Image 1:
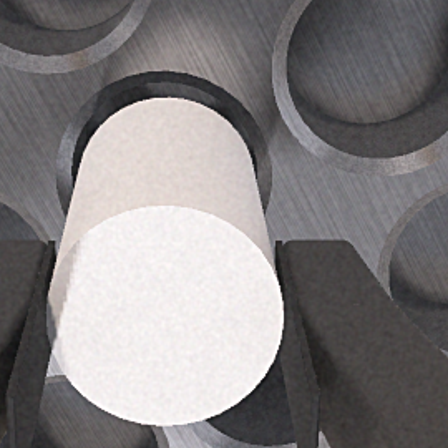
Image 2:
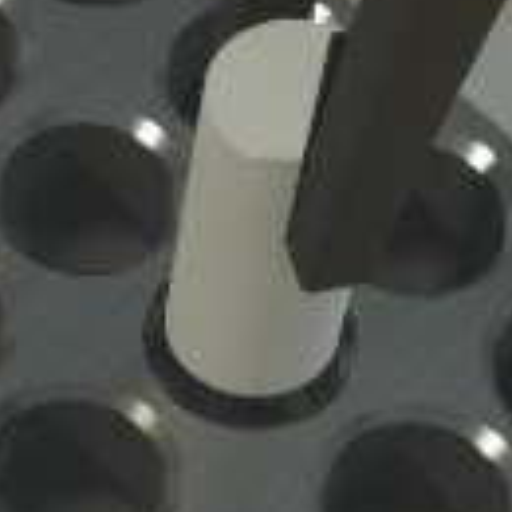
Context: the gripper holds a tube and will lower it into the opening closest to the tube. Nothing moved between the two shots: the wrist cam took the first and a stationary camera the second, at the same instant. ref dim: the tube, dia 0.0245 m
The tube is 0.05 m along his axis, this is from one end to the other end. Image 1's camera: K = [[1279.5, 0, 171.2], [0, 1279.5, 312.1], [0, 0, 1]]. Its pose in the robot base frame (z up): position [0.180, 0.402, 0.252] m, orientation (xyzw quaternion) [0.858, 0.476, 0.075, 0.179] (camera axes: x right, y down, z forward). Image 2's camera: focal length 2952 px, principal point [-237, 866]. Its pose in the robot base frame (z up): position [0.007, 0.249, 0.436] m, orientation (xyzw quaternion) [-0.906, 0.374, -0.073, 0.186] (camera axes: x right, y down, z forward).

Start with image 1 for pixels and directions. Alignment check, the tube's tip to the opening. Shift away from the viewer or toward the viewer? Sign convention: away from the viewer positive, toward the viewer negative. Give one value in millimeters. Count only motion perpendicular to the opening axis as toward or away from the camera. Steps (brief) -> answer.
Image 1: leading end at [166, 182], opening at [163, 178]
Image 2: leading end at [250, 327], opening at [249, 338]
Let g be the gap along the axis, d the offset away from image 1's camera, and s the offset to the right in image 1
s ≈ 0.5 mm
In image 1 it looks 0.5 mm out along the axis: 0.28 g + 0.96 d = 0.5
In image 2 it looks 1.5 mm out along the axis: 0.56 g + 0.27 d + 0.78 s = 1.5
Solving: g = 2.0 mm, d = -0.1 mm
Final answer: 0.1
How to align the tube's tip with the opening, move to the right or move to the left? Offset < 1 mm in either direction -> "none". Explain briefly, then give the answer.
Leading end at [166, 182], opening at [163, 178]
Gap along the axis ≈ 2.0 mm
Pushed straight in, it lands at [167, 178]
Its miss has a component of 3.6 px to the right
Scale that way ≈ 7.13 px/mm
Offset = 3.6 / 7.13 = 0.5 mm
Final answer: none
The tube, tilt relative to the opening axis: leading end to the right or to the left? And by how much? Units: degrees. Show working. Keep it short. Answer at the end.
Leading end at [166, 182]
30 mm back along its center line: [165, 255]
If it were straight, that would be at [155, 255]
The difference has a component of 10.2 px to the right
At about 8.53 px/mm, that's 10.2 / 8.53 = 1.2 mm
Its tail end leans asin(1.2 / 30) = 2° that way, so its leading end points to the left
Final answer: 2° left
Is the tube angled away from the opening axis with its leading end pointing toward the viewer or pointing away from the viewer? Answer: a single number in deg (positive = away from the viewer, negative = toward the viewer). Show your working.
Leading end at [166, 182]
30 mm back along its center line: [165, 255]
If it were straight, that would be at [155, 255]
The difference has a component of 2.3 px toward the viewer
At about 8.03 px/mm, that's 2.3 / 8.03 = 0.3 mm
Its tail end leans asin(0.3 / 30) = 1° that way, so its leading end points away from the viewer
Final answer: 1
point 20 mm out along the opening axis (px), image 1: [156, 223]
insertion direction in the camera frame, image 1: [0.04, -0.38, 0.92]
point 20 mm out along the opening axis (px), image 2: [270, 257]
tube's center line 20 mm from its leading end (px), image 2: [269, 240]
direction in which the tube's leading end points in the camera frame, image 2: [0.02, 0.43, 0.90]
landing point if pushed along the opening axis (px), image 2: [248, 335]
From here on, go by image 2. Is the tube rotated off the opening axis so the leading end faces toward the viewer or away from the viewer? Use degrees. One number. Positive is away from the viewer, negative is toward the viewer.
-2
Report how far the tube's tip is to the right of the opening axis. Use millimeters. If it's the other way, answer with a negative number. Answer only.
-0.2
